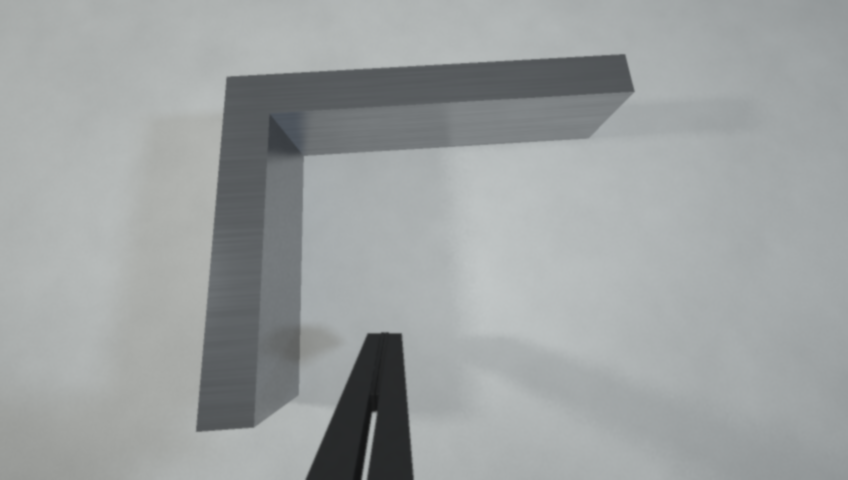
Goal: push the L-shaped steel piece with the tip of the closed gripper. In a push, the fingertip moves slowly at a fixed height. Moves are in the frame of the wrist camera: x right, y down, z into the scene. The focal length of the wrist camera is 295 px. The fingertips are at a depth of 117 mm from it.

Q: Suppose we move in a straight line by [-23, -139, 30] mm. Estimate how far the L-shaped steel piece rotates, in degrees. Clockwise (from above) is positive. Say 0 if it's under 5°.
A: 0

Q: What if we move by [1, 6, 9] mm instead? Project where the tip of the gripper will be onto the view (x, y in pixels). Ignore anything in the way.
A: [390, 346]

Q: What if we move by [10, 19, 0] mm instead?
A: [410, 387]

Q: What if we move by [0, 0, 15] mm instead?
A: [389, 329]

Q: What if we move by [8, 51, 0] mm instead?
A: [406, 469]
